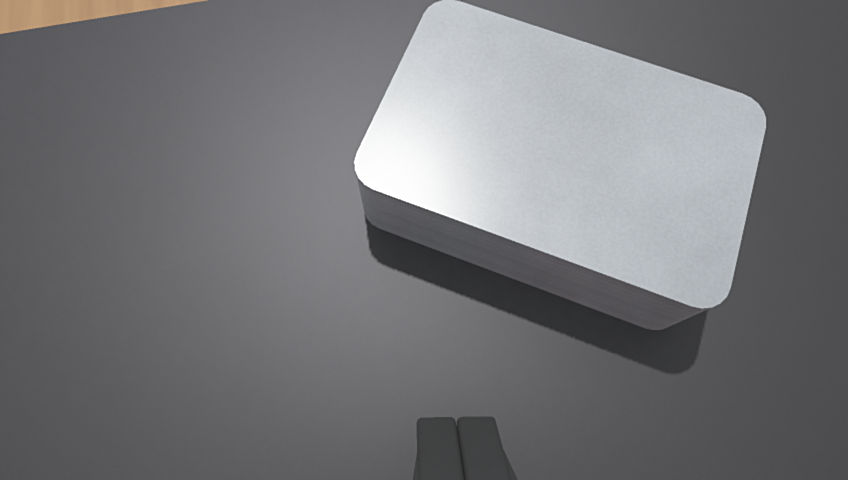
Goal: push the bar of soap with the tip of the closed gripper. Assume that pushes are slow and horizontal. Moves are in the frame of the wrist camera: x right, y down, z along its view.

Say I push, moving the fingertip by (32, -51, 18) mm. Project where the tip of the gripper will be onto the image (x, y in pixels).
(573, 225)

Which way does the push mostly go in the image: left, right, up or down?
up

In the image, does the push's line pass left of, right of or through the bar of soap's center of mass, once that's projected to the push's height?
Right of it

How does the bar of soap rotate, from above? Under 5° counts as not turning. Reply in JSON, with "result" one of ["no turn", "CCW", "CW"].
{"result": "CCW"}
